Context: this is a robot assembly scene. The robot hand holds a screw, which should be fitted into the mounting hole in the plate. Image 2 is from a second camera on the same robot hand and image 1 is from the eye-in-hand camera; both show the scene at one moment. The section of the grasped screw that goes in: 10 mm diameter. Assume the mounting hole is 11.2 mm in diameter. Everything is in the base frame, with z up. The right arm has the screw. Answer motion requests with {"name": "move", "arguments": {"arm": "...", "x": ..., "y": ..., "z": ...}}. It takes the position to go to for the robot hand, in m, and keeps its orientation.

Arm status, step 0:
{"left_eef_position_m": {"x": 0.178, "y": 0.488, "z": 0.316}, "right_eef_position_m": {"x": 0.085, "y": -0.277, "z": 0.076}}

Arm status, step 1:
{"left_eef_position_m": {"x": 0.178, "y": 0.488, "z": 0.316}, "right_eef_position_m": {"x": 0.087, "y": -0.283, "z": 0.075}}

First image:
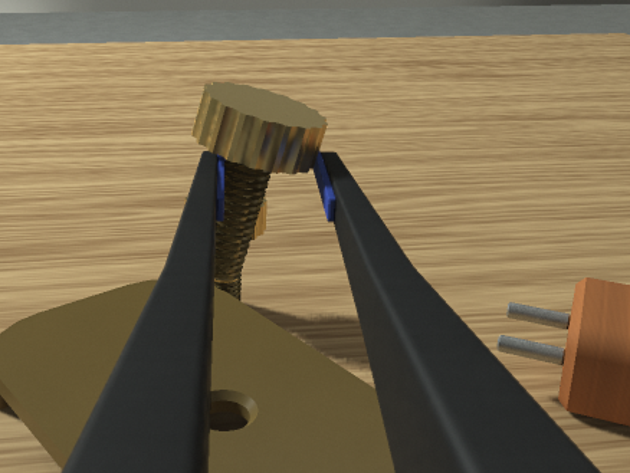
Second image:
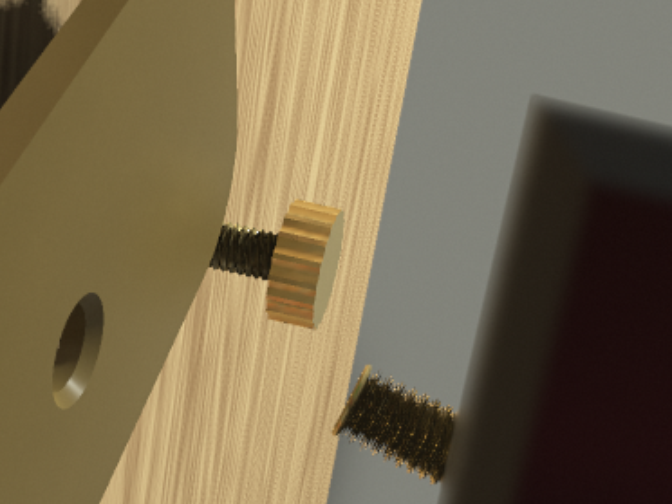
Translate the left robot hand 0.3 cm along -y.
{"name": "move", "arguments": {"arm": "left", "x": 0.178, "y": 0.485, "z": 0.316}}
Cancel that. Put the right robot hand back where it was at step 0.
{"name": "move", "arguments": {"arm": "right", "x": 0.085, "y": -0.277, "z": 0.076}}
